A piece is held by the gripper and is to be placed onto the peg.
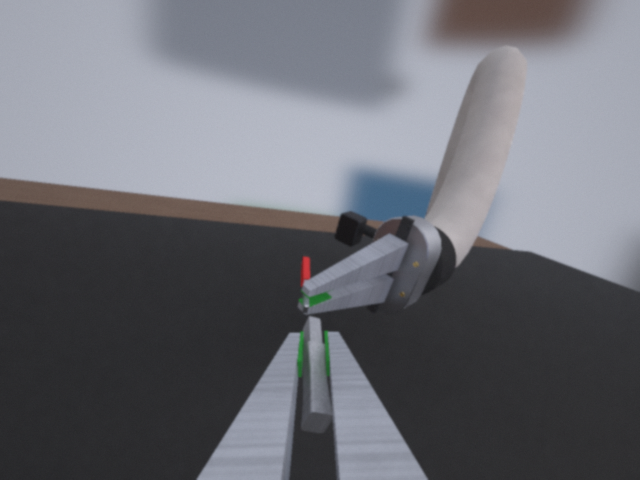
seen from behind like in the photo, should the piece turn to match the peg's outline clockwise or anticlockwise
anticlockwise

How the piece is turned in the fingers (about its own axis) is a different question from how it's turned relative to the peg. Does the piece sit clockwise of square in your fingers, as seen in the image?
Yes

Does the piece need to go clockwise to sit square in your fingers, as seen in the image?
No

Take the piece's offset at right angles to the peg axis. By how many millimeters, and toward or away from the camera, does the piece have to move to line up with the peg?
1.7 mm away from the camera.

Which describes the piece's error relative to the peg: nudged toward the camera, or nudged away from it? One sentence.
It's nudged toward the camera.

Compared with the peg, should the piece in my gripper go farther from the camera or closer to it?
It should go farther from the camera.

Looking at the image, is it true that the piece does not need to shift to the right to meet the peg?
Yes
